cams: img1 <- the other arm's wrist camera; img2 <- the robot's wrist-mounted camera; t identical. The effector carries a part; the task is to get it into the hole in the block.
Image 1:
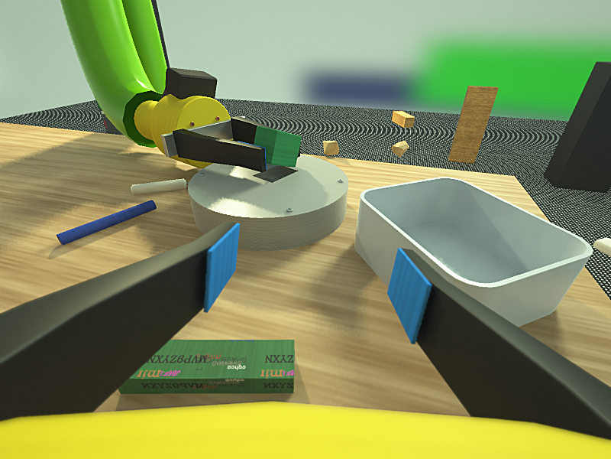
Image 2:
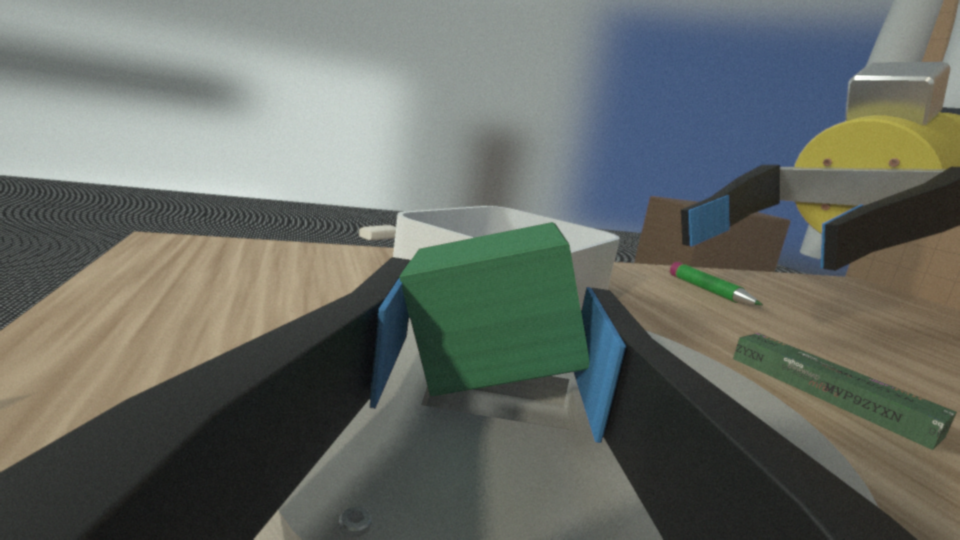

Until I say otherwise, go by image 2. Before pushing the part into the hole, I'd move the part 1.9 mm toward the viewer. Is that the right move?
Not yet. That move goes the wrong way. Tilt the part's upper end 20° to the right, pivoting on its lower end. Move the part 1.9 mm away from the viewer. Then guide it straight in.
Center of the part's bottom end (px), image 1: (274, 163)
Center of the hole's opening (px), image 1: (275, 173)
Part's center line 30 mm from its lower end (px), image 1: (280, 131)
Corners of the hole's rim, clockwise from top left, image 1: (252, 175), (279, 164), (298, 170), (271, 182)
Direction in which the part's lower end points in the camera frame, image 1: [-0.22, 0.94, 0.27]
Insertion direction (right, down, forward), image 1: [-0.01, 0.84, 0.54]
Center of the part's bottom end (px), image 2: (508, 360)
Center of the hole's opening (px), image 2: (502, 390)
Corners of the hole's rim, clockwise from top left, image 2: (436, 357), (569, 378), (582, 432), (420, 405)
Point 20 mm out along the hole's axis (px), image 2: (515, 319)
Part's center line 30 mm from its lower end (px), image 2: (484, 245)
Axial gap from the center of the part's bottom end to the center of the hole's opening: 9.6 mm
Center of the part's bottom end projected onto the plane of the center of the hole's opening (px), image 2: (502, 394)
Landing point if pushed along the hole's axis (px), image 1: (274, 172)
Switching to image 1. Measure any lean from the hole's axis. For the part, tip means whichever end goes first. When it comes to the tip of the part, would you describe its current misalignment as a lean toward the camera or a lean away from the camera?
Toward
